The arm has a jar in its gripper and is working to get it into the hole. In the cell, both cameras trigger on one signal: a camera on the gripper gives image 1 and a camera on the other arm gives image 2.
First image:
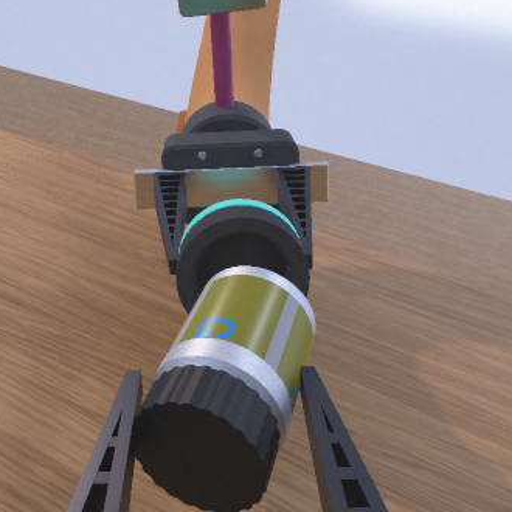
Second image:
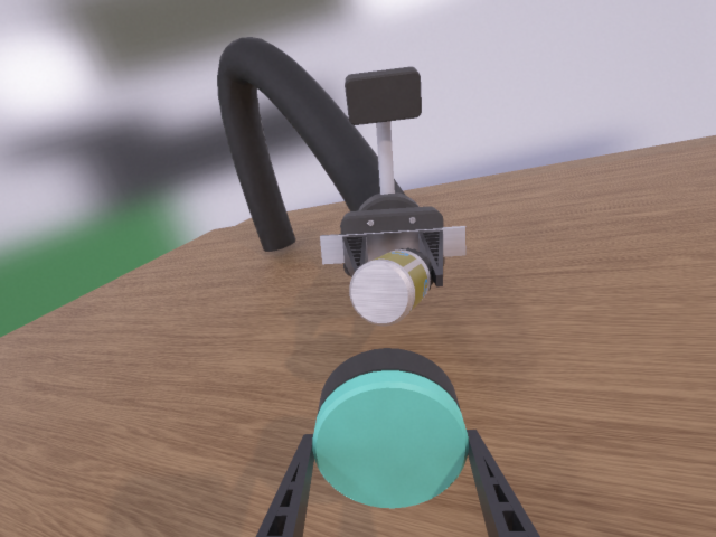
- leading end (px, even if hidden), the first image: (258, 312)
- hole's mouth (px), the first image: (242, 280)
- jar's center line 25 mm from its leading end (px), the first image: (234, 369)
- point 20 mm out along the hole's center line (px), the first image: (245, 304)
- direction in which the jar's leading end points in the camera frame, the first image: [0.35, -0.39, 0.85]
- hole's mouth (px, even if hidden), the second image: (388, 408)
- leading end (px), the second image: (378, 294)
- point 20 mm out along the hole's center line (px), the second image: (386, 380)
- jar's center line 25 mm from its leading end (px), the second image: (393, 284)
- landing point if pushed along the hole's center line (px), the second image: (380, 360)
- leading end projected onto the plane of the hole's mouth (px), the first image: (245, 229)

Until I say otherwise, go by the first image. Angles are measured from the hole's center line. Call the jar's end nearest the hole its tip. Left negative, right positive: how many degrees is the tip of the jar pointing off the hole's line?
20.7°

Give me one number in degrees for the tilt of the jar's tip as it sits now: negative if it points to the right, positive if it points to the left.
-20.7°

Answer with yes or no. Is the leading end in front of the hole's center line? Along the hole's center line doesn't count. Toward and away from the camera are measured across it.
yes

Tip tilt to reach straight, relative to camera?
7.4° away from the camera.

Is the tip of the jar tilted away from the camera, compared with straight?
No

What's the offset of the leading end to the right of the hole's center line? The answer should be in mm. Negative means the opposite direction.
+4
